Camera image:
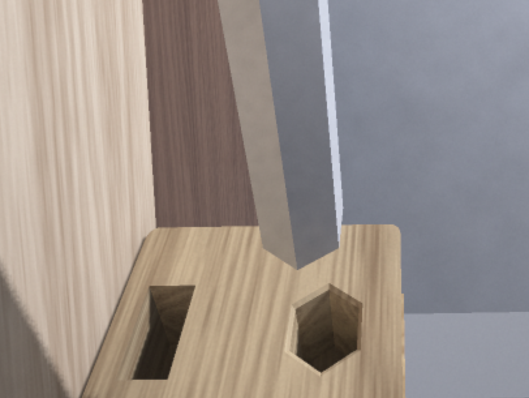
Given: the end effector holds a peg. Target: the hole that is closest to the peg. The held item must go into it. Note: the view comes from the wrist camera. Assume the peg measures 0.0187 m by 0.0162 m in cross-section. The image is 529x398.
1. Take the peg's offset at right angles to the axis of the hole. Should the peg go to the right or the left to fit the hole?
It should go to the right.
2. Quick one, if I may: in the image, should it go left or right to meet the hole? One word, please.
right
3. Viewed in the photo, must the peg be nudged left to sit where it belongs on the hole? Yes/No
No
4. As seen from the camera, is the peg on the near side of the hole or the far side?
far
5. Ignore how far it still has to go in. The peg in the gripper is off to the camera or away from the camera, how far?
Away from the camera, 1.1 mm.
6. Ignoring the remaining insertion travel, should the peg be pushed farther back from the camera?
No.
